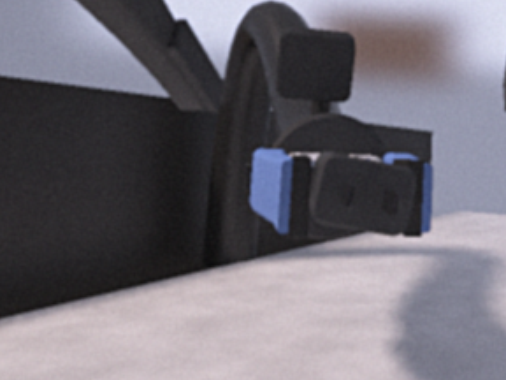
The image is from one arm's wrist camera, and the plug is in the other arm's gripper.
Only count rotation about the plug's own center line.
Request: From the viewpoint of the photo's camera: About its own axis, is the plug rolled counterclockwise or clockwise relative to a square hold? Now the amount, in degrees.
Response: 10° clockwise

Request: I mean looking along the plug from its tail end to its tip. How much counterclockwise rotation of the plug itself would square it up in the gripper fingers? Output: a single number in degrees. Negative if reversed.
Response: -10

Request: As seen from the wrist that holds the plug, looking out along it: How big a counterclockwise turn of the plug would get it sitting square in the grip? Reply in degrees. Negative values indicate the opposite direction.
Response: -10

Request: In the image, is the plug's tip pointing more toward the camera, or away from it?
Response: toward
